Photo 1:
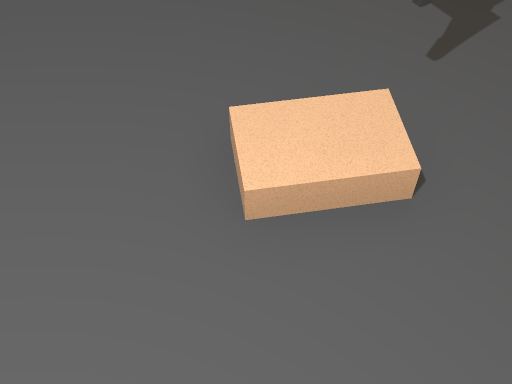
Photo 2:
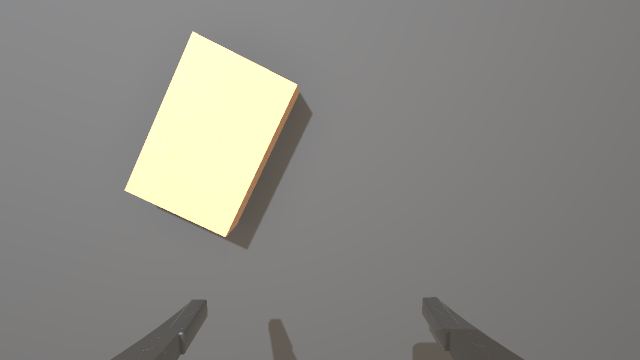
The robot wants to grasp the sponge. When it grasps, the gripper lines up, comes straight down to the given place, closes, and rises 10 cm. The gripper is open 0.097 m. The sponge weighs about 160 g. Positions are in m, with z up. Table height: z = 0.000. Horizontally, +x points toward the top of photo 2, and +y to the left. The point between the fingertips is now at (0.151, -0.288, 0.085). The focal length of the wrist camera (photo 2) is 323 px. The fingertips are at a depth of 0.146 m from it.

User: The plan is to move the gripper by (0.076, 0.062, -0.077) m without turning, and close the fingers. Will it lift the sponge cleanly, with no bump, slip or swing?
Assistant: Yes.
